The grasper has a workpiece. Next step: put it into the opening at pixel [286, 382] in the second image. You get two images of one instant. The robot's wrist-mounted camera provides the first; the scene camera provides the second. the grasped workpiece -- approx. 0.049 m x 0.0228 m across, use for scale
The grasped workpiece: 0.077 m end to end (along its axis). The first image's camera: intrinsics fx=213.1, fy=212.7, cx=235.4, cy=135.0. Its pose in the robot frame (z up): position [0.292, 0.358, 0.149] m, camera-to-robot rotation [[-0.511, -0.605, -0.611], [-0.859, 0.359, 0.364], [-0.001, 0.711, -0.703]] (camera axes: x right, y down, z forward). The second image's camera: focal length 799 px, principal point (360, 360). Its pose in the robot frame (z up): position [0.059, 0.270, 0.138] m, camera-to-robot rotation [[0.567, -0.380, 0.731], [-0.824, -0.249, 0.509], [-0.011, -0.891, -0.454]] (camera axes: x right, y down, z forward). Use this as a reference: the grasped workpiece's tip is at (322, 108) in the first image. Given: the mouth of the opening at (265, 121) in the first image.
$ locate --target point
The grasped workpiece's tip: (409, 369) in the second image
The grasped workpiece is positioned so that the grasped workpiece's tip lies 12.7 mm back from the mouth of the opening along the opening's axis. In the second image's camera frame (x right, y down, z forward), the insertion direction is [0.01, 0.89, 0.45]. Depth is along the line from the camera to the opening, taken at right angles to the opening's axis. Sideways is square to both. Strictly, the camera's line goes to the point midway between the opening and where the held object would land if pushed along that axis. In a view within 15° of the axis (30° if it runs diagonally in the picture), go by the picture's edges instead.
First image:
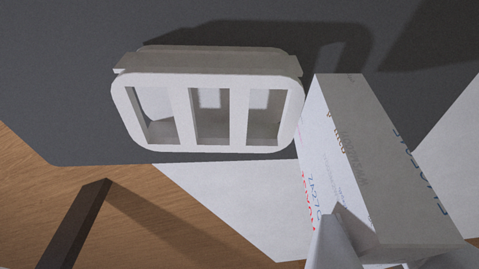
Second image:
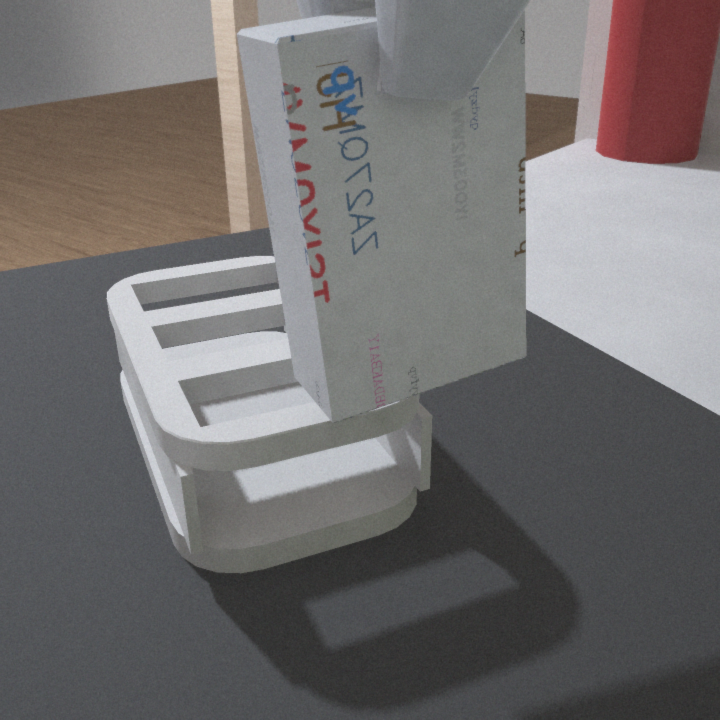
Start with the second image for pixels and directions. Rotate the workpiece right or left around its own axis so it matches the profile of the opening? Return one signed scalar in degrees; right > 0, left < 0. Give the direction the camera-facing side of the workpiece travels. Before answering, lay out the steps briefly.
Across its leading end, its midline runs from (316, 400) to (495, 341)
Matched to the opening, that would run from (315, 399) to (496, 342)
So it's rolled about 1° right
Final answer: -1

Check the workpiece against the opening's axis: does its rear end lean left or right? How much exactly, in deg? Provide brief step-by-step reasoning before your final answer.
Leading end at (409, 369)
50 mm back along its center line: (391, 157)
If it were straight, that would be at (413, 153)
The difference has a component of 23.2 px left
At about 4.9 px/mm, that's 23.2 / 4.9 = 4.7 mm
Its rear end leans asin(4.7 / 50) = 5° that way, so its leading end points right
Final answer: left, 5°

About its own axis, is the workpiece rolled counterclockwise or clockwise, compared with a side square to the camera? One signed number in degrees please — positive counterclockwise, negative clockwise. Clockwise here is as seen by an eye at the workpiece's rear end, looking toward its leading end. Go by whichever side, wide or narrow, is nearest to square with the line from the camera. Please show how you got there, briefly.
Across its leading end, its midline runs from (316, 400) to (495, 341)
Square to the camera, that would run from (309, 378) to (511, 361)
So it's rolled about 25° counterclockwise
Final answer: 25

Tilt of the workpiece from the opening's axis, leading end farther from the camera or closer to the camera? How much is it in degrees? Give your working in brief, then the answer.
If it were straight, the workpiece would be seen about 62° from end-on
It's seen about 60° from end-on
Its rear end leans 62 - 60 = 2° closer to the camera, so its leading end points farther from the camera
Final answer: farther, 2°

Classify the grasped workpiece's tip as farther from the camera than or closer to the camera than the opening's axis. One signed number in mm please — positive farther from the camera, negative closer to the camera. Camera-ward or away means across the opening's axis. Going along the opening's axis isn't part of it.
-18.6
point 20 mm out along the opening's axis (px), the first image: (269, 142)
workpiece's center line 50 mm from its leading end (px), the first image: (350, 189)
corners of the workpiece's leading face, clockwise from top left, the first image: (315, 73), (358, 73), (326, 134), (294, 134)
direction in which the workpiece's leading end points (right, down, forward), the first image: [0.00, -0.78, 0.63]
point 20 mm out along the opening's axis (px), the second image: (282, 311)
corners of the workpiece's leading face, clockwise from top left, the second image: (299, 380), (472, 325), (521, 358), (335, 422)
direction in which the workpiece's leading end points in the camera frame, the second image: [0.10, 0.87, 0.49]
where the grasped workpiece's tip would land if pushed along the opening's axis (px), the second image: (408, 416)
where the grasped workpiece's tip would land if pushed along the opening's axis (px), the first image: (316, 96)

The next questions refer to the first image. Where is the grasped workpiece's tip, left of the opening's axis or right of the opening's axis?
right
